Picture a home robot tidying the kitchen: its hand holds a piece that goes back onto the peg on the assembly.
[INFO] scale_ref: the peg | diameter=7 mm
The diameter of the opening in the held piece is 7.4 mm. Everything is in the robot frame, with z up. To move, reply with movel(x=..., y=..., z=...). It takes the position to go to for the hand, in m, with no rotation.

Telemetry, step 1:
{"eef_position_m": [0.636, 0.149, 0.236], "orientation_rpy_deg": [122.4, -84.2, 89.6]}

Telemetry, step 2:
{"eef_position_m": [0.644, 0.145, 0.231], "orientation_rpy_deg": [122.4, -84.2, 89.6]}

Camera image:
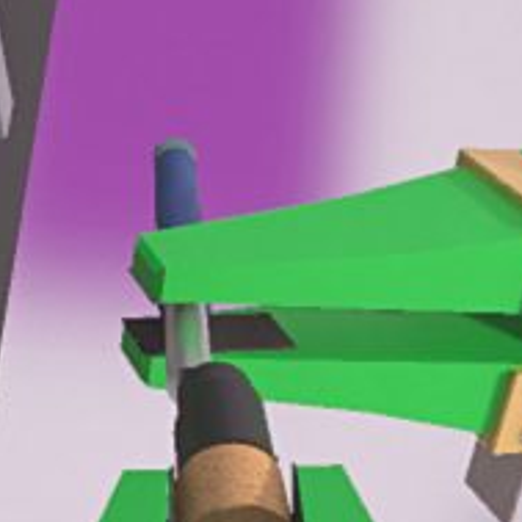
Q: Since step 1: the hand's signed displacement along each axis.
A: [0.008, -0.004, -0.005]
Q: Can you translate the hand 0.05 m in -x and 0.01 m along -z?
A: movel(x=0.594, y=0.145, z=0.221)
